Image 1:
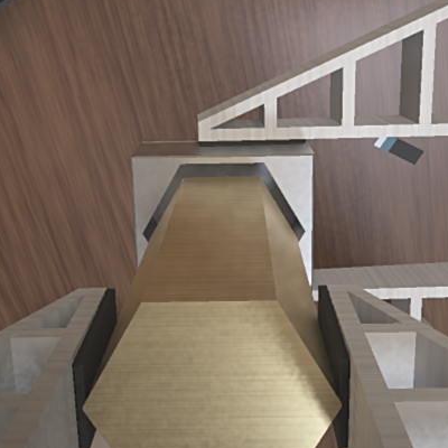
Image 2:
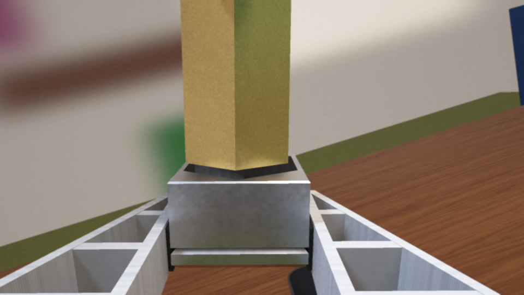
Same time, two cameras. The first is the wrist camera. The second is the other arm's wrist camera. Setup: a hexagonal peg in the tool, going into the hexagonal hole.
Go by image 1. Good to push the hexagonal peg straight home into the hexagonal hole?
Yes. It's lined up and straight, so slide it straight in.
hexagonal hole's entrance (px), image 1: (223, 232)
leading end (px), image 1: (223, 239)
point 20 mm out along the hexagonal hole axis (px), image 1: (222, 262)
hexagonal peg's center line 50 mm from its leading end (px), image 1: (216, 337)
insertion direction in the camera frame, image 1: [0.00, -0.25, 0.97]
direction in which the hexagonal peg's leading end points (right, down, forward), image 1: [0.01, -0.24, 0.97]
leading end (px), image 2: (238, 156)
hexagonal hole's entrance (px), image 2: (241, 162)
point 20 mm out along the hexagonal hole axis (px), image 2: (240, 96)
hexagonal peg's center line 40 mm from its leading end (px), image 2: (237, 18)
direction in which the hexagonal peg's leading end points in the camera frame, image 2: [0.00, 0.98, 0.18]
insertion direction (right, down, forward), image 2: [0.00, 0.98, 0.18]
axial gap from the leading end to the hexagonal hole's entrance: 1.9 mm
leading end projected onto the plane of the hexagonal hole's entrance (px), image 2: (238, 162)
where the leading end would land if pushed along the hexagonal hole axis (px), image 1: (223, 236)
